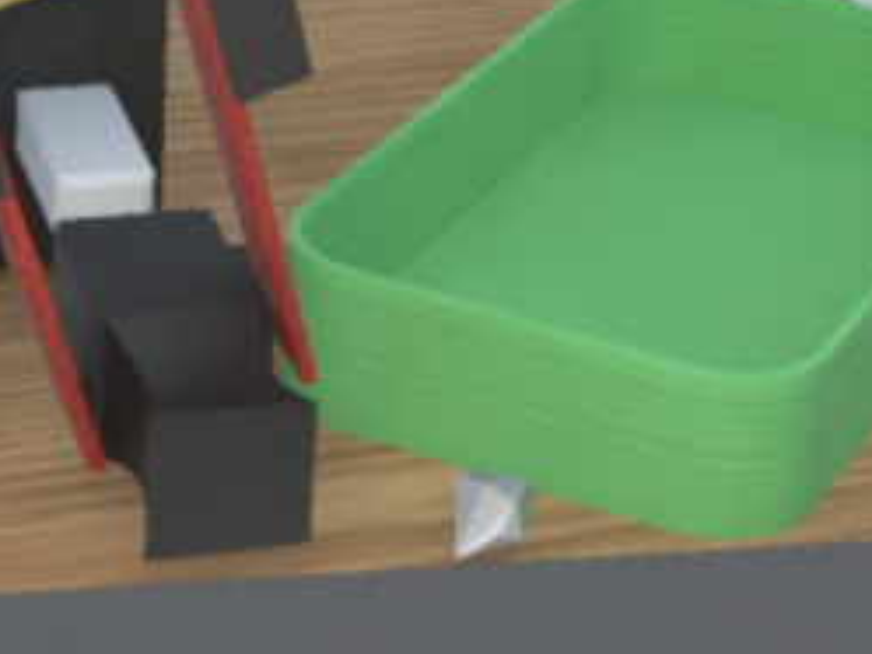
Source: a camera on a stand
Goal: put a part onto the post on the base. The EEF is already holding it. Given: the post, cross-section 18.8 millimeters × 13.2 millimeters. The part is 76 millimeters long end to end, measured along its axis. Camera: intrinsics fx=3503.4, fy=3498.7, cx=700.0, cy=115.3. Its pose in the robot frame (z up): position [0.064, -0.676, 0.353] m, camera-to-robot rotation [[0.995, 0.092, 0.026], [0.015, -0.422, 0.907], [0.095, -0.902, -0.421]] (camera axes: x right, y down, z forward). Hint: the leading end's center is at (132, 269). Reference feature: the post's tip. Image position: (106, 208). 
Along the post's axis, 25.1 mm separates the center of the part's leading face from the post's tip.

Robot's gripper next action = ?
It's lined up and straight, so push it straight on.

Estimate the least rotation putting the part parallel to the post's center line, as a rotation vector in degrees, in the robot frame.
[0, 0, 0]

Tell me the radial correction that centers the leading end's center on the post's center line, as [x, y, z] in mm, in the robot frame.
[0.3, 0.1, 0.1]

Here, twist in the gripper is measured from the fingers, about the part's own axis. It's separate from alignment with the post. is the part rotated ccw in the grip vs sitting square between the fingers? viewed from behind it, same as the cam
no

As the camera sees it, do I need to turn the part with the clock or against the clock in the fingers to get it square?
against

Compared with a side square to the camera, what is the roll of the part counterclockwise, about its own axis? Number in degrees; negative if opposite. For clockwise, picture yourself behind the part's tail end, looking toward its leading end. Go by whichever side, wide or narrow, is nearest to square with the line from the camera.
-23

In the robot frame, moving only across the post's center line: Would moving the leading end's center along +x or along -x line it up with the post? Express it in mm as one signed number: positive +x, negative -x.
+0.3
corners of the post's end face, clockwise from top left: (63, 185), (149, 179), (148, 230), (62, 237)
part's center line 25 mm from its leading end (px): (162, 334)
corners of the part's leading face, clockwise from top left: (54, 218), (212, 206), (208, 318), (52, 333)
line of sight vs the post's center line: 30 degrees
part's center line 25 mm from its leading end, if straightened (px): (162, 334)
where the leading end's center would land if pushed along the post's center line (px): (104, 208)
